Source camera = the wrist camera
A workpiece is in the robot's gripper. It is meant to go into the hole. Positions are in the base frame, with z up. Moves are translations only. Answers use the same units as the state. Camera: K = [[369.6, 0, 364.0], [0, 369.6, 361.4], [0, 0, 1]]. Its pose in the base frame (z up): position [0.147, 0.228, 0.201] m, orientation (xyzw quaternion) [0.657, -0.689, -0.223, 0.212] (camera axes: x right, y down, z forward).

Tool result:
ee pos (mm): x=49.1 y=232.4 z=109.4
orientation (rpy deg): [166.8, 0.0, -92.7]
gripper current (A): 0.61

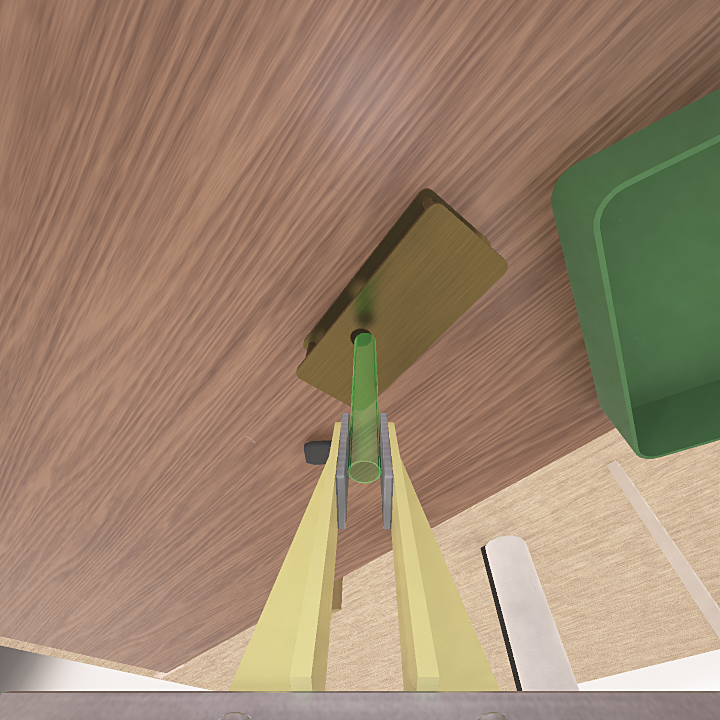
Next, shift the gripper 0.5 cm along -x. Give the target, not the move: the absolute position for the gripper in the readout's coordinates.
x=44.1 y=232.4 z=109.4

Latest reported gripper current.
0.61 A

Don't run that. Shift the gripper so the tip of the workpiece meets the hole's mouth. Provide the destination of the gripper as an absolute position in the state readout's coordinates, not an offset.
x=44.5 y=234.9 z=97.6
